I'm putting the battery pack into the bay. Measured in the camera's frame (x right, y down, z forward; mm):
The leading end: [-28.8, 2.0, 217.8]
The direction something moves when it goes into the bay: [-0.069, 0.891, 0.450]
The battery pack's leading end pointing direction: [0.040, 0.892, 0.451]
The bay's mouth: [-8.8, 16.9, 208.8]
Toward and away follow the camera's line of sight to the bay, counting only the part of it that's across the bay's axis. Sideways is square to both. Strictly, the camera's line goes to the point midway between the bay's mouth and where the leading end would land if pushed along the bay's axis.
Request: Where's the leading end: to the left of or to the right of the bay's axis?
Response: left

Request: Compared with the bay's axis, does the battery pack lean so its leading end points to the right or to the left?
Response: right

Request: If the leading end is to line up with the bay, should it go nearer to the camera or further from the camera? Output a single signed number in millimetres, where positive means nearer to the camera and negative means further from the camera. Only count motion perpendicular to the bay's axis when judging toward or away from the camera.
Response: 16
